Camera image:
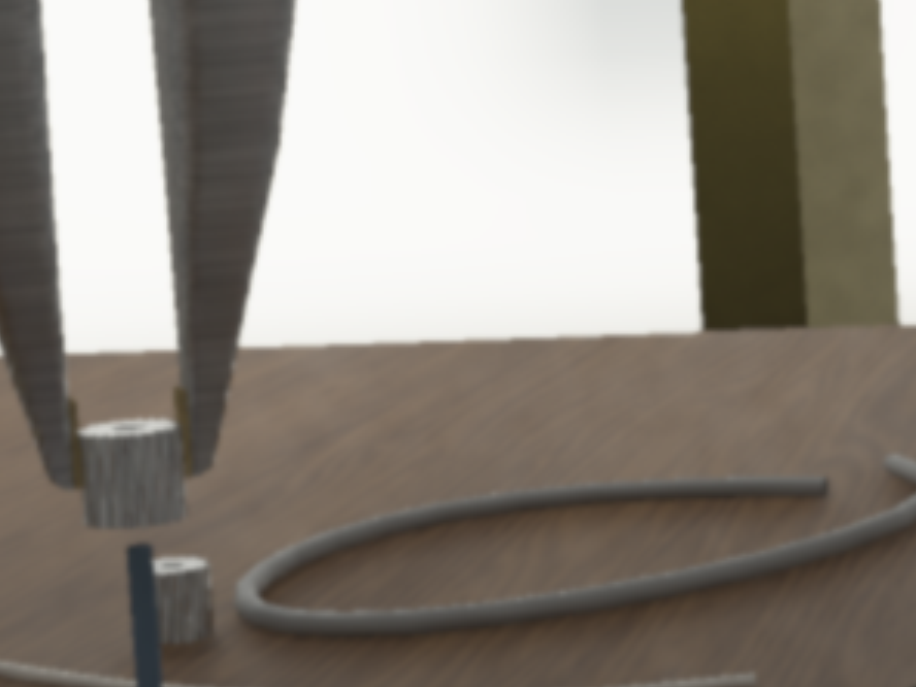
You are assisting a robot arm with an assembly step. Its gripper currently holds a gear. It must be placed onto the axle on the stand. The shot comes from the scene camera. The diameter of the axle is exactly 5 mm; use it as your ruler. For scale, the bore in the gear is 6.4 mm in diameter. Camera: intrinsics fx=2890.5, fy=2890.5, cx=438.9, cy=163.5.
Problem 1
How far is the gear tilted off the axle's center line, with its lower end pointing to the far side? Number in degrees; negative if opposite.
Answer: 0.0
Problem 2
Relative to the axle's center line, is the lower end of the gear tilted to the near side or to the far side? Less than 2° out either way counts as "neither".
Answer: neither
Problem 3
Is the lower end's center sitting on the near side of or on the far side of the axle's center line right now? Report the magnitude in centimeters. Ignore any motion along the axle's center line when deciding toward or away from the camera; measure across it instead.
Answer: Unclear from this view: somewhere between 0.00 cm and 1.30 cm to the far side. A closer look or another angle would help.
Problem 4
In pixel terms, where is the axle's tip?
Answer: (139, 545)
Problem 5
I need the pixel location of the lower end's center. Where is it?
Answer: (135, 519)
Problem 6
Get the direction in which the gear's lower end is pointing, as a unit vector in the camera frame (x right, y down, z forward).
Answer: [0.07, 1.00, 0.06]
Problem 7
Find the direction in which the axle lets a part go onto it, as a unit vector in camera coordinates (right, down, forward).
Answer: [0.07, 1.00, 0.06]
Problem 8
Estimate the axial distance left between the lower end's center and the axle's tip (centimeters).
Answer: 0.42
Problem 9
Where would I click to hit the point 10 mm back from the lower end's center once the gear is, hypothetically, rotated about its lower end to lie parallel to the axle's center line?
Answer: (131, 467)
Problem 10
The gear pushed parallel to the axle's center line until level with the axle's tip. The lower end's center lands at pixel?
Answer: (137, 541)
